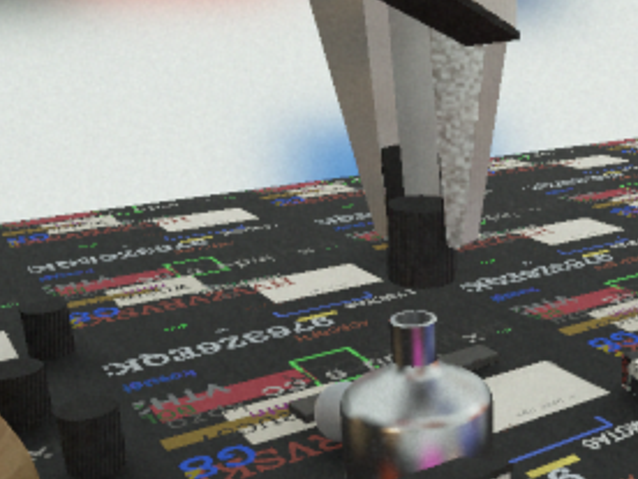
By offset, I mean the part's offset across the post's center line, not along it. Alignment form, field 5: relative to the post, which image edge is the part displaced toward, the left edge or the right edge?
Right edge
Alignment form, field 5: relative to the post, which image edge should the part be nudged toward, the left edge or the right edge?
Left edge
